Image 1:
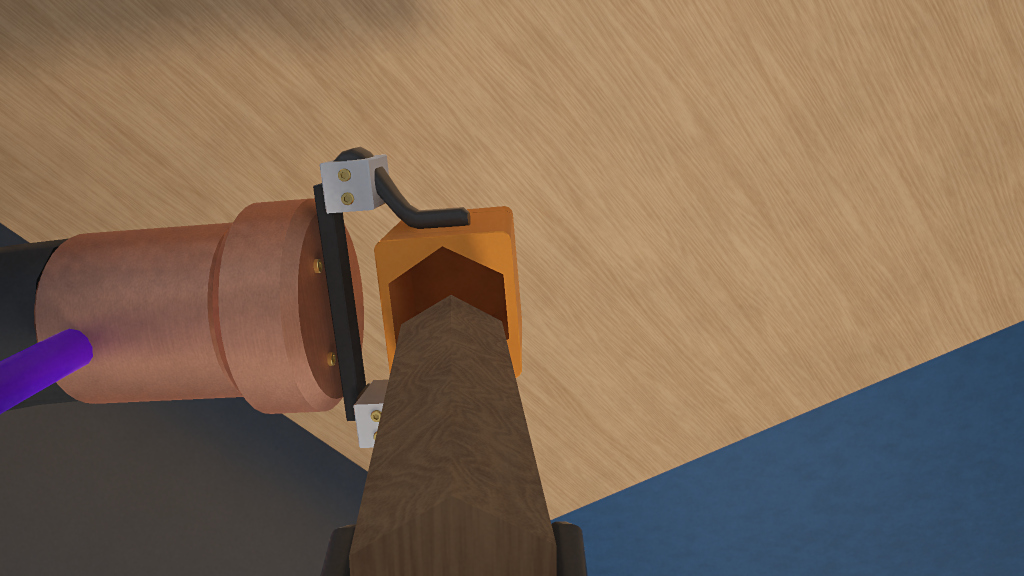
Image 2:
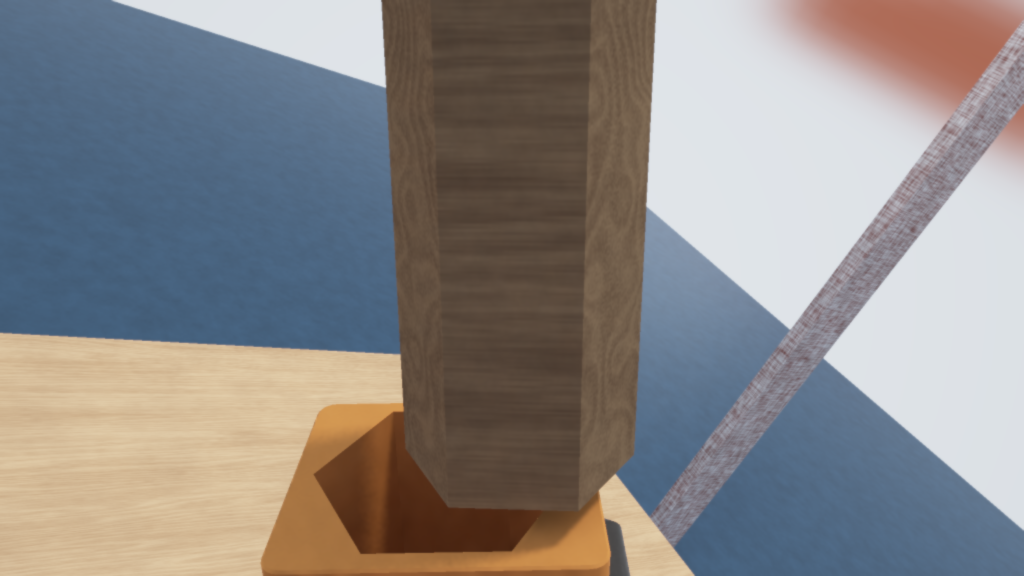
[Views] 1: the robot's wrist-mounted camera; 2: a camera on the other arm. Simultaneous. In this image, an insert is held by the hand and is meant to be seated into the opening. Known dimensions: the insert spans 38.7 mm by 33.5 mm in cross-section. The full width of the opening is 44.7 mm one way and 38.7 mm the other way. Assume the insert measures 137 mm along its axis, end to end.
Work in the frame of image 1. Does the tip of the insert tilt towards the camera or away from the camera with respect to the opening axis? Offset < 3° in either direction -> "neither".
neither
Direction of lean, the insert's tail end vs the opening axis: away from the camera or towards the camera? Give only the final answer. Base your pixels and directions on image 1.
towards
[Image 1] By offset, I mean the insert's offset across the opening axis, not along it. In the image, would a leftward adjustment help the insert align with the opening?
Yes
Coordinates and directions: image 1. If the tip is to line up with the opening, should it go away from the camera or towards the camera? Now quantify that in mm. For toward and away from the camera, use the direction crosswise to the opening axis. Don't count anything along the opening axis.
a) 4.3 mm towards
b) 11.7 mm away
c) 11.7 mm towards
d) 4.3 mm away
c
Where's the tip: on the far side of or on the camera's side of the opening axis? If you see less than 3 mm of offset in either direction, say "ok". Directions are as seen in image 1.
far side
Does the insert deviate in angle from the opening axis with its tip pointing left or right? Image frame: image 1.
left
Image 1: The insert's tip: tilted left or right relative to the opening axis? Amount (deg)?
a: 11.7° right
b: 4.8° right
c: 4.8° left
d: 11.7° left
c
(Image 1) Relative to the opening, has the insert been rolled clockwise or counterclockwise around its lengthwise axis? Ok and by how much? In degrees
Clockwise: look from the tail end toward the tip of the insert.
clockwise, 4.3°
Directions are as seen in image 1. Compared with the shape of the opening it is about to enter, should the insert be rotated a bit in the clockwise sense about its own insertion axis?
No
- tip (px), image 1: (452, 350)
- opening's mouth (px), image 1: (449, 311)
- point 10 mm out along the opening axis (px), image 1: (446, 319)
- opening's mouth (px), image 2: (444, 472)
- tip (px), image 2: (518, 451)
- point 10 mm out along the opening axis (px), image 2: (442, 422)
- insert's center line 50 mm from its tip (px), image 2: (518, 154)
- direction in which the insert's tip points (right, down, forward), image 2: [0.01, 0.95, 0.31]
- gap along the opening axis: 3.9 mm
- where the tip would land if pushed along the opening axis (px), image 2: (518, 470)
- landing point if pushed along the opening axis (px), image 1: (453, 347)
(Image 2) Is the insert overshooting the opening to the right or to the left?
right
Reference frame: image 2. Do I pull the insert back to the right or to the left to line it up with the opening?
left
